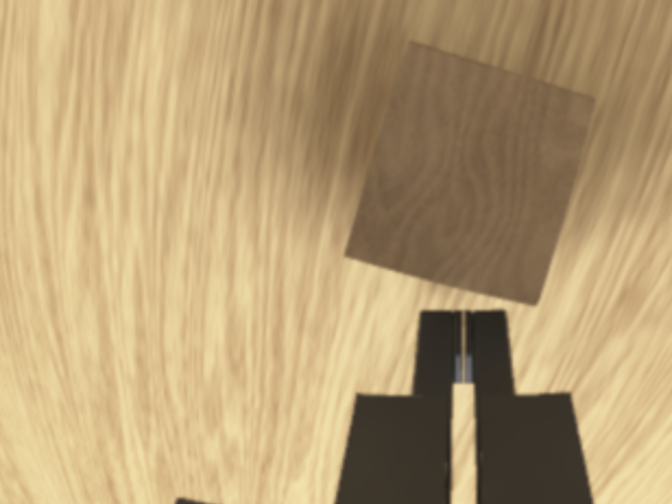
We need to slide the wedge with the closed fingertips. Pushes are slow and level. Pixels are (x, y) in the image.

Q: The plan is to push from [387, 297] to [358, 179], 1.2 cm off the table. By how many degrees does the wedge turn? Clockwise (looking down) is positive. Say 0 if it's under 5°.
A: 36
